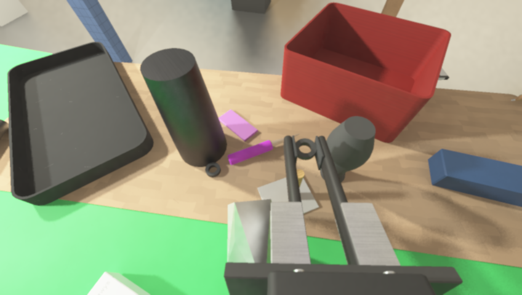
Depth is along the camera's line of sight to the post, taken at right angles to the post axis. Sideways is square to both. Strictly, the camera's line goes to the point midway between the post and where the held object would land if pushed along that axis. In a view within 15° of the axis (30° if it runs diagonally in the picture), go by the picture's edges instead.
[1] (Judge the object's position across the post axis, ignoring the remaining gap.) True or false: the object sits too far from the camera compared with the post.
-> True
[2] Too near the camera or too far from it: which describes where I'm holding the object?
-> Too far from it.
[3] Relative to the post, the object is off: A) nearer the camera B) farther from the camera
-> B
